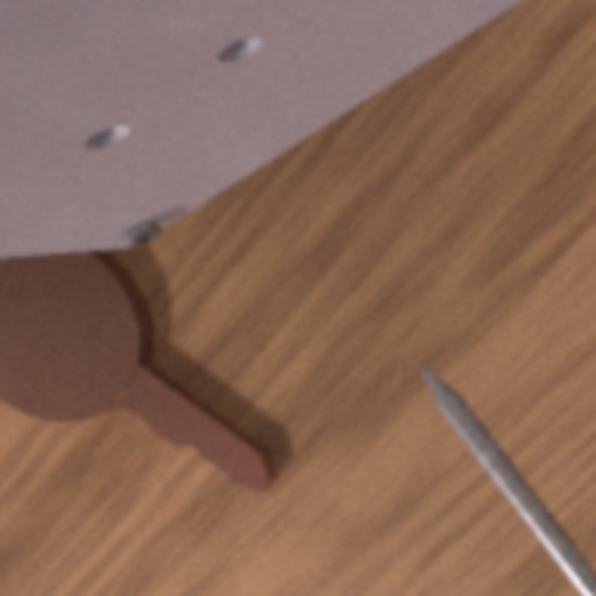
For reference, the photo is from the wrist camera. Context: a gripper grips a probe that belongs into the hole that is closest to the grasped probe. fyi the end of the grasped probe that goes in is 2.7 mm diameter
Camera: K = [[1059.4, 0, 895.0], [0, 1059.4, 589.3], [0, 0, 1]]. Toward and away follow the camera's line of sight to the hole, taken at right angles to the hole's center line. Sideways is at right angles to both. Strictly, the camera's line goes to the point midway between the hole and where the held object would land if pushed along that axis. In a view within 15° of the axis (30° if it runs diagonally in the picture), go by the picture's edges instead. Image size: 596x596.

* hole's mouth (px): (239, 50)
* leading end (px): (422, 367)
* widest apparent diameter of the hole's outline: 37 px
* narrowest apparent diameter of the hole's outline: 13 px
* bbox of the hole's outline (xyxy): [222, 40, 256, 59]
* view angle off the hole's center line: 71.9 degrees
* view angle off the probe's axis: 86.9 degrees
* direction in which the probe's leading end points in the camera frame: [-0.51, -0.79, -0.33]
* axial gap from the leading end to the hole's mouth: 32 mm
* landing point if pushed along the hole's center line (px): (212, 55)

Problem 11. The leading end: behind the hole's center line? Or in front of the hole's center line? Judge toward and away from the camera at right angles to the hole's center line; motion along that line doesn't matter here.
in front

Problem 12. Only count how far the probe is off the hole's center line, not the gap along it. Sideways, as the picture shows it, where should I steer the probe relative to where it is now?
Further right

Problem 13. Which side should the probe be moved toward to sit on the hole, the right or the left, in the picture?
right

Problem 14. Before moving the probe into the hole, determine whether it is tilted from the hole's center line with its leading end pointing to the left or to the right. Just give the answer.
left
